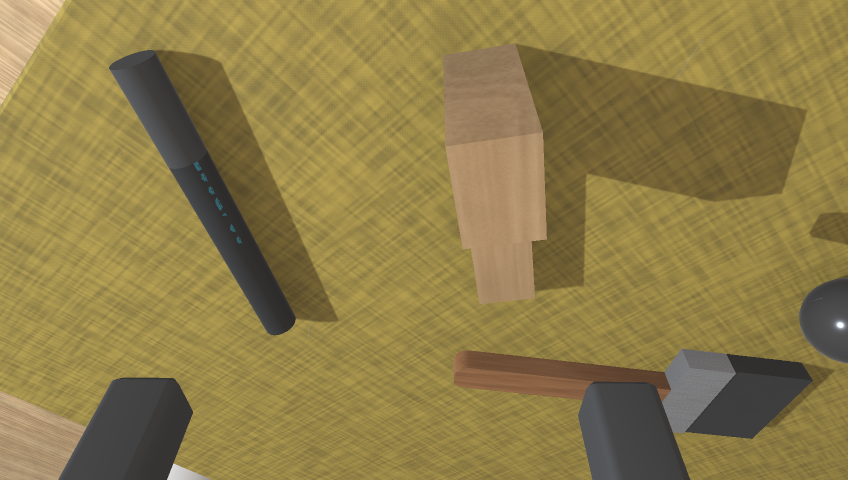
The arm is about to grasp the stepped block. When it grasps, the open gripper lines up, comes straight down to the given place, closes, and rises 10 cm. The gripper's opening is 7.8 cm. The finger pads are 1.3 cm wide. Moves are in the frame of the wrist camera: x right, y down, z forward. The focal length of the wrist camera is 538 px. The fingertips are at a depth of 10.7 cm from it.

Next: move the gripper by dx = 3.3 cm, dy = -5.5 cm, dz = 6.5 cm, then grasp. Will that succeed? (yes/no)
yes
